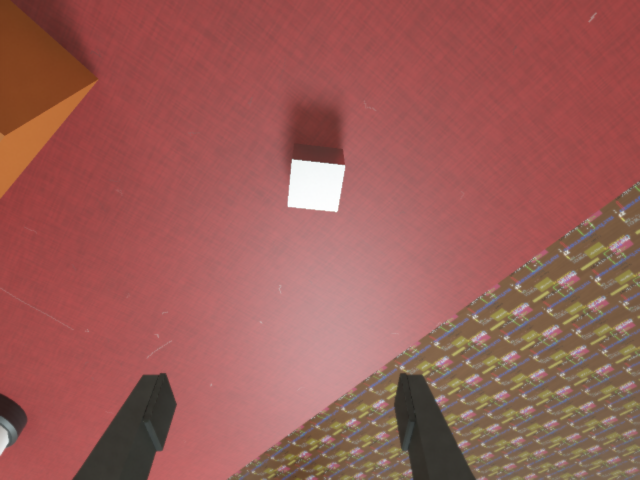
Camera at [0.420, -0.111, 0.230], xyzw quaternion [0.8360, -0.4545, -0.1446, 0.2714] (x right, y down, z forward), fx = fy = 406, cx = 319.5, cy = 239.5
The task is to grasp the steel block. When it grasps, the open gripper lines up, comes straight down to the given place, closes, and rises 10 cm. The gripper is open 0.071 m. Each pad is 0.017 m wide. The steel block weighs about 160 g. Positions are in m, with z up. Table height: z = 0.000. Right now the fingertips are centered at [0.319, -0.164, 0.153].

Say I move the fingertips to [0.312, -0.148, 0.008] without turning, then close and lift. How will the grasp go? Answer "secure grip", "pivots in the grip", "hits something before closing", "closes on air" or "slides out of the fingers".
hits something before closing

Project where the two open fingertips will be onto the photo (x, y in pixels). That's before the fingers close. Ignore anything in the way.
[212, 173] and [330, 173]

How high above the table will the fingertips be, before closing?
0.008 m

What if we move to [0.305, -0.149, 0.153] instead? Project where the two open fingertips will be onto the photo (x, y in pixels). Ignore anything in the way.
[112, 394] and [333, 394]

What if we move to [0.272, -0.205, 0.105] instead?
[243, 378] and [385, 378]
